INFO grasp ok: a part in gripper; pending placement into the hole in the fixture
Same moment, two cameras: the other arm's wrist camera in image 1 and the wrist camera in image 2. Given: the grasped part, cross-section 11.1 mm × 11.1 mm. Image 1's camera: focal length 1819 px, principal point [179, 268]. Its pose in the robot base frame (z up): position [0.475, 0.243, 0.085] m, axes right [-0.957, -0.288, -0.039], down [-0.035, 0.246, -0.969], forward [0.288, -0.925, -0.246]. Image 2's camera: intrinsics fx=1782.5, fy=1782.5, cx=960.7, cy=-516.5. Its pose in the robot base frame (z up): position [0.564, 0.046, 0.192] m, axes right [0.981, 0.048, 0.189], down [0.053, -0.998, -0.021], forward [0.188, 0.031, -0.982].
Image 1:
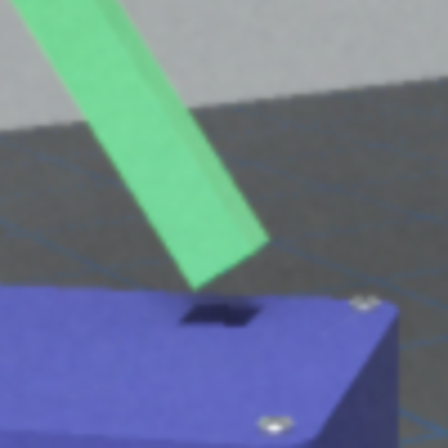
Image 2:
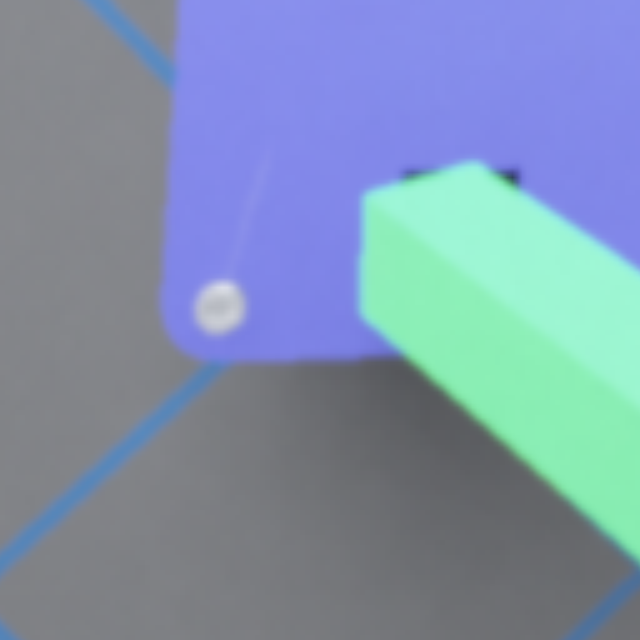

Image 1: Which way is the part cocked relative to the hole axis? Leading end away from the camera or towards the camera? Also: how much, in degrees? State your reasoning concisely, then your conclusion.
If it were straight, the part would be seen about 76° from end-on
It's seen about 88° from end-on
Its tail end leans 88 - 76 = 12° away from the camera, so its leading end points towards the camera
Answer: 12° towards

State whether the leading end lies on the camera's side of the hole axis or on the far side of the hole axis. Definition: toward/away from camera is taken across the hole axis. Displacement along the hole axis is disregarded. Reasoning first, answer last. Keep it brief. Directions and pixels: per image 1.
Image 1: leading end at [233, 266], hole at [220, 315]
Image 2: leading end at [417, 235], hole at [458, 227]
Let g be the gap along the axis, d the offset away from image 1's camera, and s the offset to the right in image 1
s ≈ 2.2 mm
In image 1 it looks 7.6 mm out along the axis: 0.96 g + 0.27 d = 7.6
In image 2 it looks 1.1 mm out along the axis: 0.36 g + 0.84 d + 0.4 s = 1.1
Solving: g = 8.9 mm, d = -3.6 mm
Answer: Camera's side
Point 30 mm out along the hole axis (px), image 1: [214, 129]
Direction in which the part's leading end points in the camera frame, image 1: [0.53, 0.84, 0.02]
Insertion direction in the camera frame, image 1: [0.04, 0.97, 0.25]
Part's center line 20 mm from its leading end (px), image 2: [524, 318]
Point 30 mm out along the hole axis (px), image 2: [426, 367]
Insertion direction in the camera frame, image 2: [-0.19, 0.02, 0.98]
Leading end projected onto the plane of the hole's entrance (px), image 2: [427, 200]
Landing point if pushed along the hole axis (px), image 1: [235, 320]

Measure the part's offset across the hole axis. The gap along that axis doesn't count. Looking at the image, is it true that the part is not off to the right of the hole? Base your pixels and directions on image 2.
Yes
